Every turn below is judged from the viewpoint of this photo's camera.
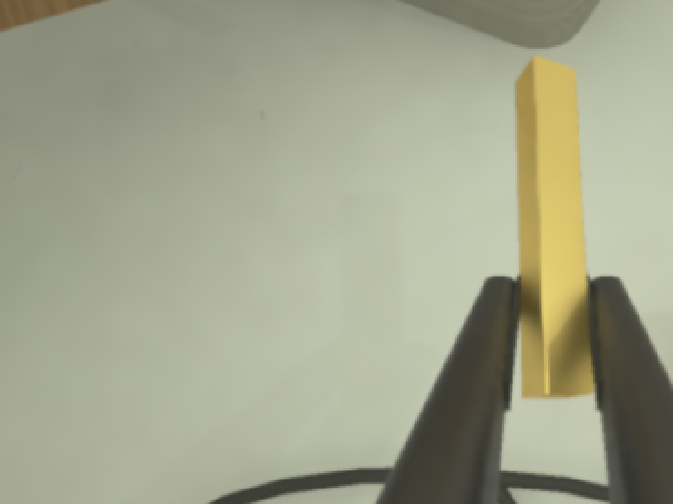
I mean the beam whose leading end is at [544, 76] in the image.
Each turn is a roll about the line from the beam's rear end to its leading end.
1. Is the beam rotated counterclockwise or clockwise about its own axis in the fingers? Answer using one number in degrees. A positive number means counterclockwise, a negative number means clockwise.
-28.4
